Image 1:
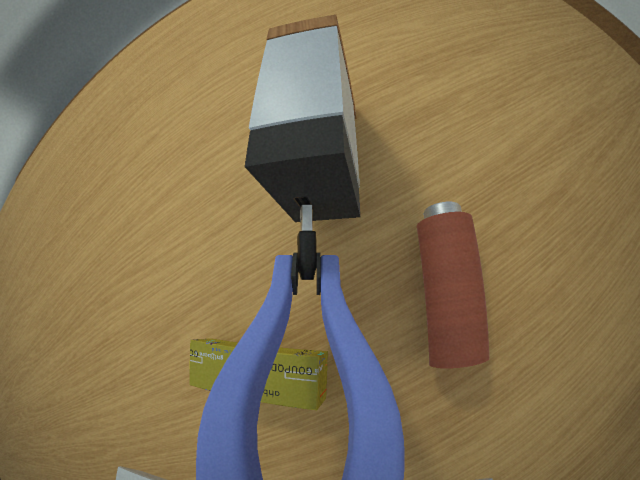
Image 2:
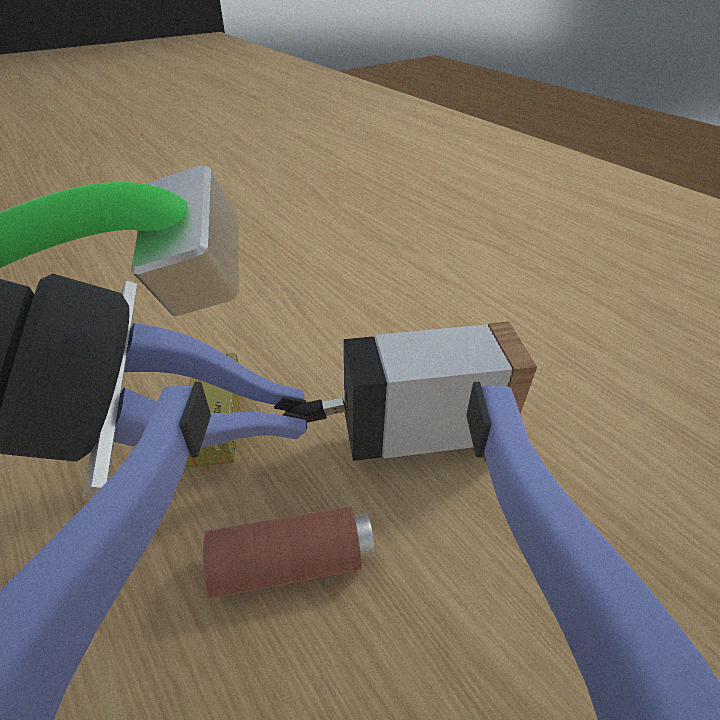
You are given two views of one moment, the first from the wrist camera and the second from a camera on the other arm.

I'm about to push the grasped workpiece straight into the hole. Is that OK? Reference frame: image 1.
No. Swing the grasped workpiece's tail end 10° nearer to the camera, pivoting on its tip. Roll it 21° anticlockwise, as seen from its tail end. Move the grasped workpiece 0.9 mm to the left and 1.6 mm nearer to the camera. Then push it straight in.
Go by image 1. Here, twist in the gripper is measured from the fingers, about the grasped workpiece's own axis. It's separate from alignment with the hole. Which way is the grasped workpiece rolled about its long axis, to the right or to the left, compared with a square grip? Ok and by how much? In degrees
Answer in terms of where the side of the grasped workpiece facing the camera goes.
right, 8°
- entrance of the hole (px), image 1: (303, 203)
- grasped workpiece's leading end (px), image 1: (305, 207)
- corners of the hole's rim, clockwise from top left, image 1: (294, 198), (305, 196), (312, 207), (302, 208)
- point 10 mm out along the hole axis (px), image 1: (303, 223)
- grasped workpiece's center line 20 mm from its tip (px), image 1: (306, 250)
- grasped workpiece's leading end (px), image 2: (344, 404)
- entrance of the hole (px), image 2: (346, 401)
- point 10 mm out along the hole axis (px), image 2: (329, 403)
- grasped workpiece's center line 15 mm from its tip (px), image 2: (318, 410)
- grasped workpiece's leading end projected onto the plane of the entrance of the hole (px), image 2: (347, 404)
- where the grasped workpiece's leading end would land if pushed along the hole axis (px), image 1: (305, 204)
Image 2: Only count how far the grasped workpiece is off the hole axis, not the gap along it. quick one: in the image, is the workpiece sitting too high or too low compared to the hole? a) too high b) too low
b
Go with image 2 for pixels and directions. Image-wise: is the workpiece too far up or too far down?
Too far down
